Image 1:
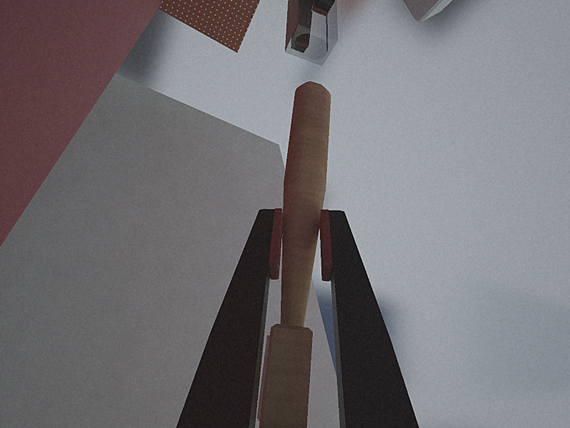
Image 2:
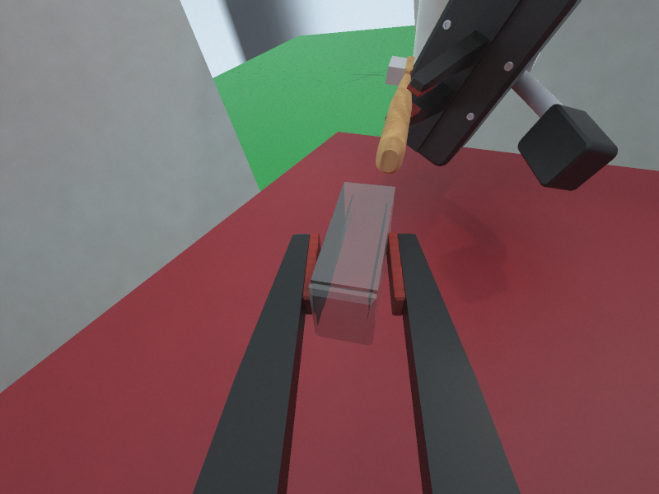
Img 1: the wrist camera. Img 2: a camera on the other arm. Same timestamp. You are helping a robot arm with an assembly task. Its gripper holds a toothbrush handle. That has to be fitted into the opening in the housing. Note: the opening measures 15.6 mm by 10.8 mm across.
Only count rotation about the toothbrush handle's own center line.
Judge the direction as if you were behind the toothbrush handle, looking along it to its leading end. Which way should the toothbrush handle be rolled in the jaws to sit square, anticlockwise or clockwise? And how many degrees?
anticlockwise, 17 degrees
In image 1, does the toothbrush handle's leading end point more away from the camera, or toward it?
away
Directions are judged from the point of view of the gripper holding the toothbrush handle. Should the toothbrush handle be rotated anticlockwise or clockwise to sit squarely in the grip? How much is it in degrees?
anticlockwise, 17 degrees
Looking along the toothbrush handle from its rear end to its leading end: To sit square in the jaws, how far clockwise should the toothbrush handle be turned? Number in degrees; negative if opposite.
-17
